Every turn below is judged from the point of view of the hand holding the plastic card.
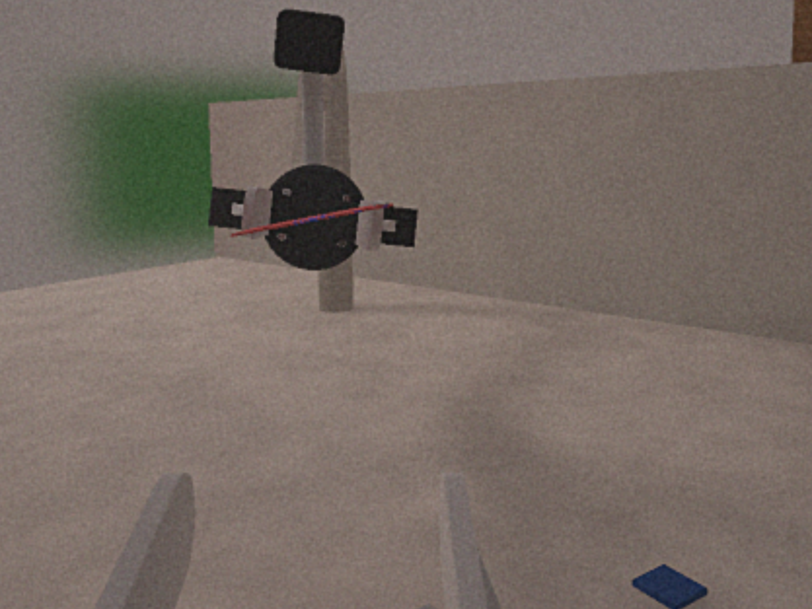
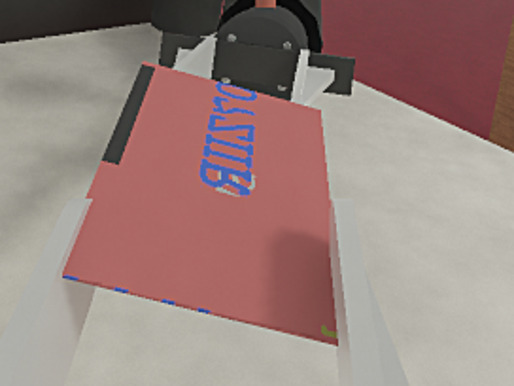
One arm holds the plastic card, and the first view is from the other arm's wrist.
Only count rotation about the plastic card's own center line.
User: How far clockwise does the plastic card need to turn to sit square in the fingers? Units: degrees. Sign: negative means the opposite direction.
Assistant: -17
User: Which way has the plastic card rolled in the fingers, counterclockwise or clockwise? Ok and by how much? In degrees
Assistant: Clockwise, 17°
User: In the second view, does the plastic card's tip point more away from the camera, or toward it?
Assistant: Away
